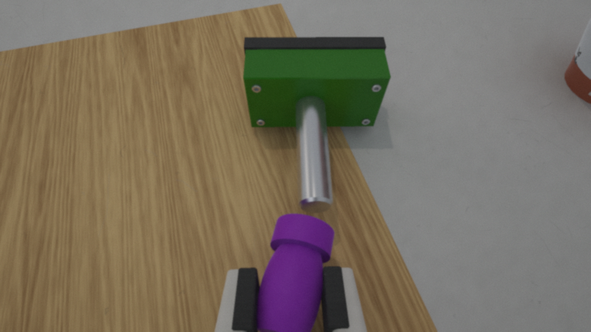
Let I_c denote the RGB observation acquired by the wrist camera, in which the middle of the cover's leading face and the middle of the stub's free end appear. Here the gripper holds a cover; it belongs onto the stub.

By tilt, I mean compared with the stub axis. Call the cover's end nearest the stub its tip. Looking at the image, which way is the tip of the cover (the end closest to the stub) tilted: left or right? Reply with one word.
right
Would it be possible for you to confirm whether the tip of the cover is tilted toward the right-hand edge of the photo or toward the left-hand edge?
It is tilted toward the right-hand edge.
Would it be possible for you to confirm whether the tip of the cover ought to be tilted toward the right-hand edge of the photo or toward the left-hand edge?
It ought to be tilted toward the left-hand edge.
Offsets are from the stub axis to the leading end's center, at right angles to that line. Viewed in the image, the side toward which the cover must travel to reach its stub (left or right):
Right
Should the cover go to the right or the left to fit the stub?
It should go to the right.
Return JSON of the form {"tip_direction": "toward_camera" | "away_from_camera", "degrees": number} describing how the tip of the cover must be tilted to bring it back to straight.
{"tip_direction": "toward_camera", "degrees": 4}
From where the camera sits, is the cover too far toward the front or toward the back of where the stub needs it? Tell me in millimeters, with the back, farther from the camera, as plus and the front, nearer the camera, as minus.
+3.8 mm
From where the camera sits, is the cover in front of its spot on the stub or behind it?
behind
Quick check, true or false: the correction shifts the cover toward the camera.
True
